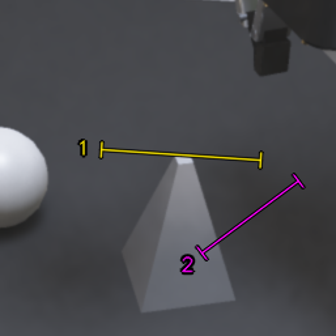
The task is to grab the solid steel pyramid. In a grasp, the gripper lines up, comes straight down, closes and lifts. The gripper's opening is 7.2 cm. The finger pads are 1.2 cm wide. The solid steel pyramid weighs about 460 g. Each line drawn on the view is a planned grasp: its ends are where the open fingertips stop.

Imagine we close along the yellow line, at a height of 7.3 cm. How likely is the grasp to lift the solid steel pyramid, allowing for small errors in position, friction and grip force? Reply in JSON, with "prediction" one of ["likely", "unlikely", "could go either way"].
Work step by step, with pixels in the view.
Open fingertips: (101, 149) and (260, 160)
Way in: clear.
Between the pads: nothing. They close 0.3 cm short of it.
Answer: {"prediction": "unlikely"}
